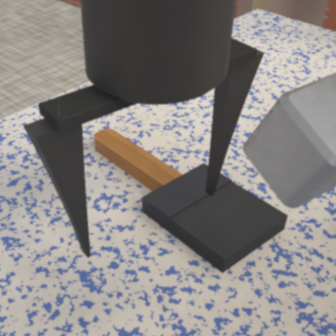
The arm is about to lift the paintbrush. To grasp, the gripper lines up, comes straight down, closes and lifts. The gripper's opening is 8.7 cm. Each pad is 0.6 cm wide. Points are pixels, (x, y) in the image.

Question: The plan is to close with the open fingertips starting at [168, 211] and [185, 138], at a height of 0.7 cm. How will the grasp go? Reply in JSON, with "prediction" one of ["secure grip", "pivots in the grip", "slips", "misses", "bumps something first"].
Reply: {"prediction": "bumps something first"}
